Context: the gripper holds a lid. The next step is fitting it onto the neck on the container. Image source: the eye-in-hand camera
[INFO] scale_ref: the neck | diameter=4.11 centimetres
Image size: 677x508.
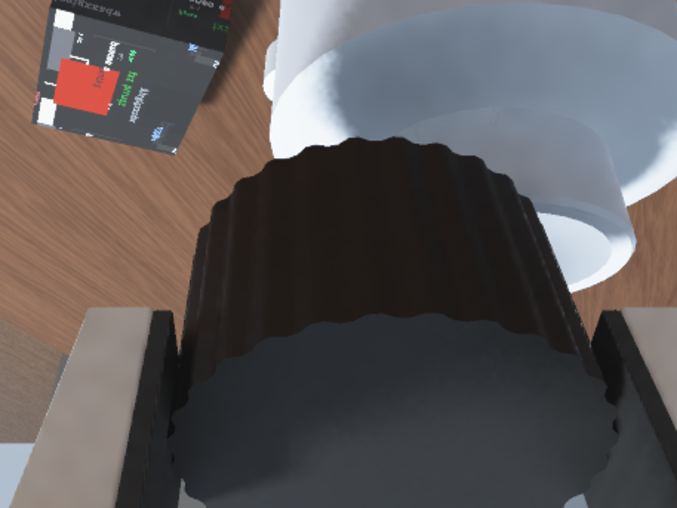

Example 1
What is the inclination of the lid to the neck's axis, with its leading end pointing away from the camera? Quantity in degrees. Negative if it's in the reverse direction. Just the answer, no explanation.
+16
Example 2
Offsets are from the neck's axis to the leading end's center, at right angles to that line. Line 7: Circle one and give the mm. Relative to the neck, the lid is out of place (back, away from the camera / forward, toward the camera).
Forward, toward the camera, 19 mm
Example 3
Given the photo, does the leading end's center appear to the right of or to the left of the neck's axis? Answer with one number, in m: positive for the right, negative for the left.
-0.019
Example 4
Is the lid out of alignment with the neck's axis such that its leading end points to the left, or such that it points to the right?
left
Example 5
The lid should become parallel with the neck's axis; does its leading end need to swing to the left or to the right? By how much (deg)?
6° right
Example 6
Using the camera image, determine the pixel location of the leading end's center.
(368, 269)
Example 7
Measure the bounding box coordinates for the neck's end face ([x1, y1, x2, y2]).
[376, 202, 631, 302]
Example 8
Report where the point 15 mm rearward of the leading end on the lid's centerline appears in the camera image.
(381, 378)
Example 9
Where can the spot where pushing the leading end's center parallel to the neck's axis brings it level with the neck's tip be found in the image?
(366, 208)
